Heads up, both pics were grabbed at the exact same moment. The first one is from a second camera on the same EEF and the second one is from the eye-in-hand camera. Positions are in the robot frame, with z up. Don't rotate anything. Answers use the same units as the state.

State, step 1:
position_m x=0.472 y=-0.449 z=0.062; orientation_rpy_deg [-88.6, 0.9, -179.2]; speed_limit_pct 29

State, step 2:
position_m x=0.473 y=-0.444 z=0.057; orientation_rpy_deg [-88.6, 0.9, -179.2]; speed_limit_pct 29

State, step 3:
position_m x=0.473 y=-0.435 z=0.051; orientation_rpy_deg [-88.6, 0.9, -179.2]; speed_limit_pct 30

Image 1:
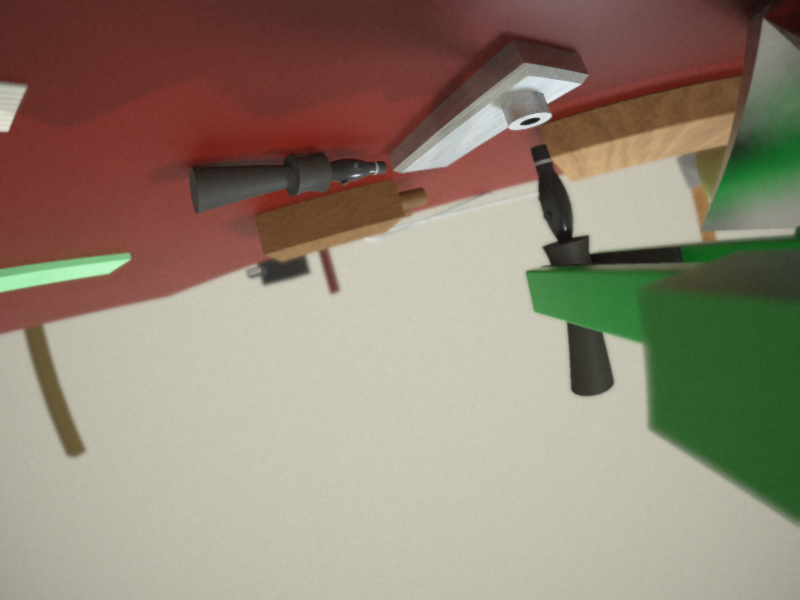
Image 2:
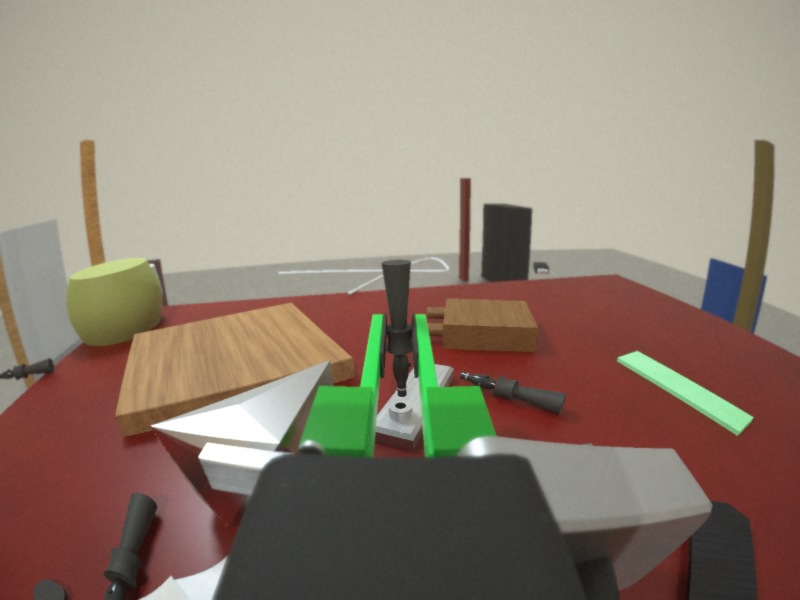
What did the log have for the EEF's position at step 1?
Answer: x=0.472 y=-0.449 z=0.062
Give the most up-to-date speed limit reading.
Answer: 30%
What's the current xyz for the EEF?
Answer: x=0.473 y=-0.435 z=0.051
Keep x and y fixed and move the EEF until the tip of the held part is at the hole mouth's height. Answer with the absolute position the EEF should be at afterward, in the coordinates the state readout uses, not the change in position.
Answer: x=0.473 y=-0.435 z=0.044
